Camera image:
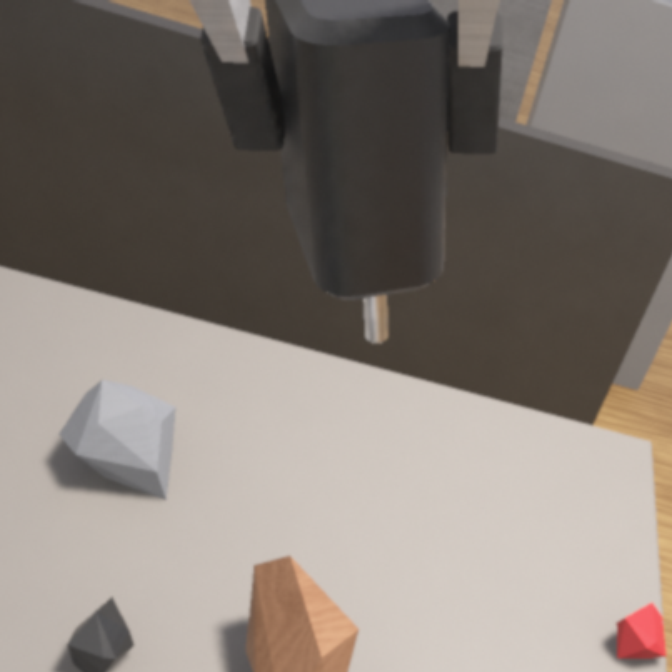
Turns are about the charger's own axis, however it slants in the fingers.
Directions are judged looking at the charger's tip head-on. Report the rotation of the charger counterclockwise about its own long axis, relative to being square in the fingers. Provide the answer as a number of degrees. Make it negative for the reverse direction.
-19

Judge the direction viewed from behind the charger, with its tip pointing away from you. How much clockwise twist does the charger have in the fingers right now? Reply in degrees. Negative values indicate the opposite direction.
-19
